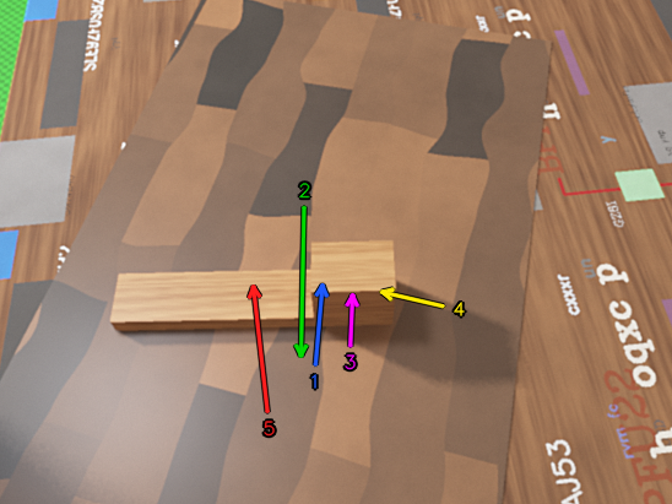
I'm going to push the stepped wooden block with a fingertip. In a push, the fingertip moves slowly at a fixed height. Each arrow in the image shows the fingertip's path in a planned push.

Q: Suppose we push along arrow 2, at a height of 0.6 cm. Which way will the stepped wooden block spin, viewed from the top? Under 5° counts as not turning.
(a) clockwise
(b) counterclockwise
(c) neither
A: a
